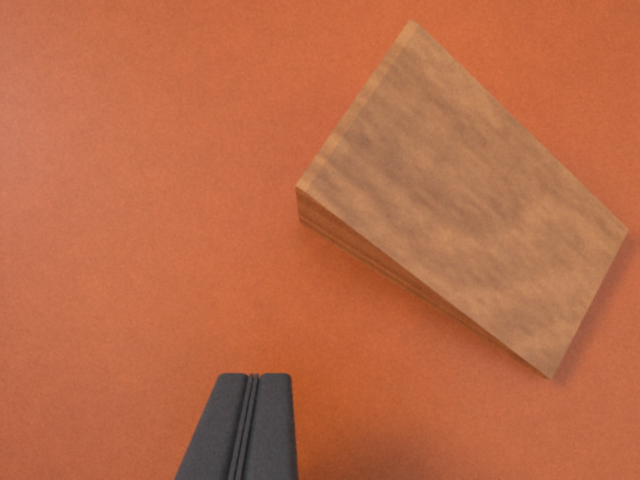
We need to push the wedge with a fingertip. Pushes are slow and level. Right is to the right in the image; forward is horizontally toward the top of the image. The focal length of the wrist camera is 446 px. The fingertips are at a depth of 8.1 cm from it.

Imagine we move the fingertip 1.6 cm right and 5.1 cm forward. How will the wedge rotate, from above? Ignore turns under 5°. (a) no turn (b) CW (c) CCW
b
